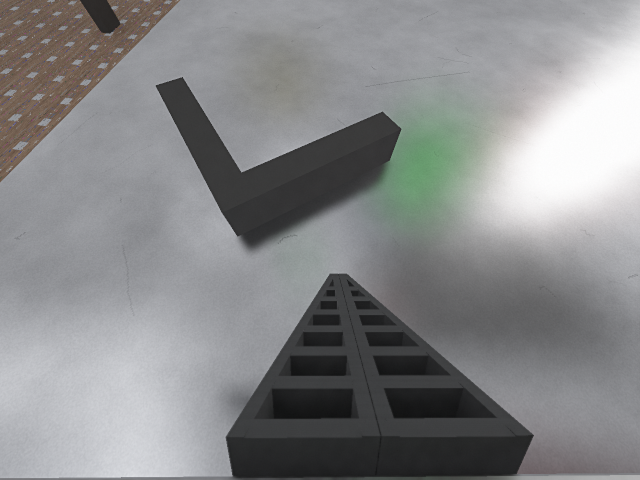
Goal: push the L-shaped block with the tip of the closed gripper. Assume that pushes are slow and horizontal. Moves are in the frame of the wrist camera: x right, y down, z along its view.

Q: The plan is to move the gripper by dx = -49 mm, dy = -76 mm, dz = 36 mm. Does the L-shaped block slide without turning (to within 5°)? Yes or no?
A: Yes

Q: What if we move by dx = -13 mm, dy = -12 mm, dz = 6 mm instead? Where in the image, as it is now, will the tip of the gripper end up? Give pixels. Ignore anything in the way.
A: (310, 255)

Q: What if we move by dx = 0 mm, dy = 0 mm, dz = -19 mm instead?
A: (341, 291)

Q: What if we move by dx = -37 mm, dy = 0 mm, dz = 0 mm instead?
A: (259, 282)

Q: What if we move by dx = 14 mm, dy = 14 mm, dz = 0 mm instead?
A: (368, 312)
